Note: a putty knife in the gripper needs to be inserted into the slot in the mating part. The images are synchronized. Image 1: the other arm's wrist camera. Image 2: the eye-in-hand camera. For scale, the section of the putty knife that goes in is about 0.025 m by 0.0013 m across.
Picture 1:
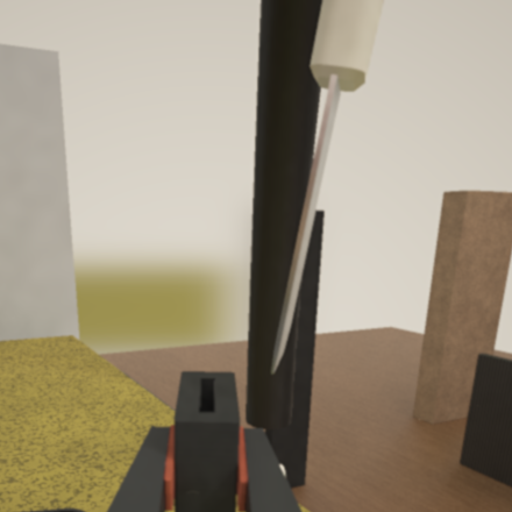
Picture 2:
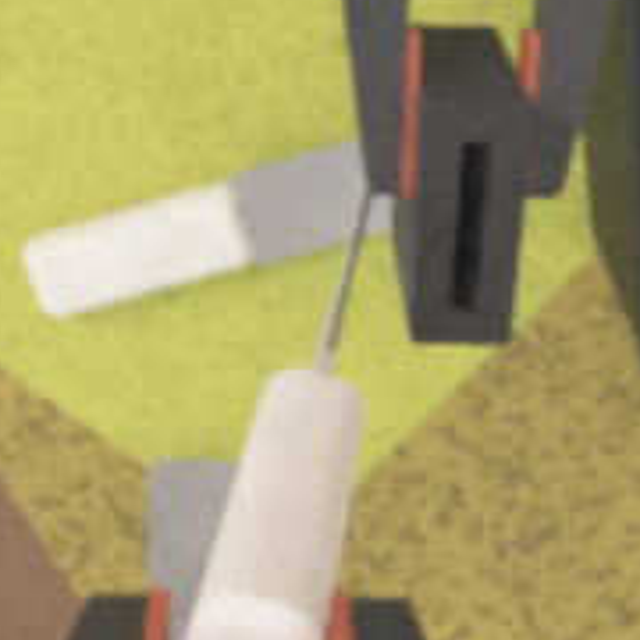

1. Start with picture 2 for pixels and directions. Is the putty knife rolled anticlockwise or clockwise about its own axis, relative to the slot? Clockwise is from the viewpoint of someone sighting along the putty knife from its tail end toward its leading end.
Clockwise
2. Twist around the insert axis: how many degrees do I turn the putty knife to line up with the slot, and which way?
13.9°, counterclockwise
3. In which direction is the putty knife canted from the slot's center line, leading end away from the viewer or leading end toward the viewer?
Away
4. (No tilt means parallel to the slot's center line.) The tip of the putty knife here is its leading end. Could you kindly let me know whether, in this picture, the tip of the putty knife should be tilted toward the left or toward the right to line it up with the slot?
The tip should be tilted toward the left.
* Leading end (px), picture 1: (277, 362)
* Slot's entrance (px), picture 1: (207, 393)
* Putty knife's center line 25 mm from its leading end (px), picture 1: (296, 273)
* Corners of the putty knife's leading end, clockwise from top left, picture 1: (281, 352), (283, 352), (273, 374), (271, 373)
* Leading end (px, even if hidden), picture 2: (350, 251)
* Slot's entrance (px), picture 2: (469, 228)
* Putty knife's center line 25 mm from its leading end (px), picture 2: (335, 309)
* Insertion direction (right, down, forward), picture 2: [-0.01, -0.52, 0.85]
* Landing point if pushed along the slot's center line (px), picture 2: (347, 229)
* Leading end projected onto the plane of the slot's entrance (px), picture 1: (275, 394)
